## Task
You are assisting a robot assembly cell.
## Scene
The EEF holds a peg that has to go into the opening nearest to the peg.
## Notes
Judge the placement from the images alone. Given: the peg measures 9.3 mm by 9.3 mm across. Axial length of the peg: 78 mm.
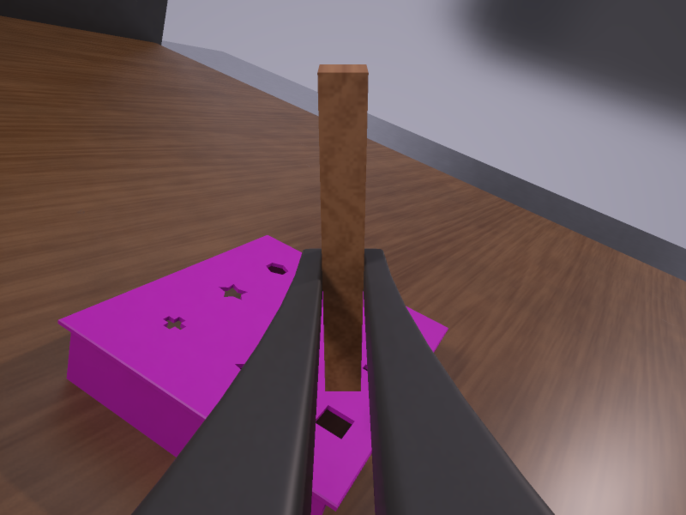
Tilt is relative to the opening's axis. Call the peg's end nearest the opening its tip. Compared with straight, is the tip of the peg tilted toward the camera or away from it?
The tip is tilted 9° away from the camera.
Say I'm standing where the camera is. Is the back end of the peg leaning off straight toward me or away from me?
Toward
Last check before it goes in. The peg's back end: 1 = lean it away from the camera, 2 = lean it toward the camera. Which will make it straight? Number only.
1
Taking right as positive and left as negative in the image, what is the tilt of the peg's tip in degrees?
16°
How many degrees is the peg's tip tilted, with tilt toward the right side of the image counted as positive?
16°
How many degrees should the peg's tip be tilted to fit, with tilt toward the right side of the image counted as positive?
-16°
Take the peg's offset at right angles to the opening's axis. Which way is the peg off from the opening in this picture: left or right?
left
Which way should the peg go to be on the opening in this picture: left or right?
right
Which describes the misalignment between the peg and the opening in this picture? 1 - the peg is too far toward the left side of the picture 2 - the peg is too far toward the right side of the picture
1
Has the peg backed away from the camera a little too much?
No
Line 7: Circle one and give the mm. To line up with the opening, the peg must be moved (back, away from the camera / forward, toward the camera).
Back, away from the camera, 9 mm
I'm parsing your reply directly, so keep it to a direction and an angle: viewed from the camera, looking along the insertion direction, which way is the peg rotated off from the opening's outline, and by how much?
counterclockwise 27°
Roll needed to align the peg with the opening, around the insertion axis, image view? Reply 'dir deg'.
cw 27
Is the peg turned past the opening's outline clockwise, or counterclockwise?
counterclockwise
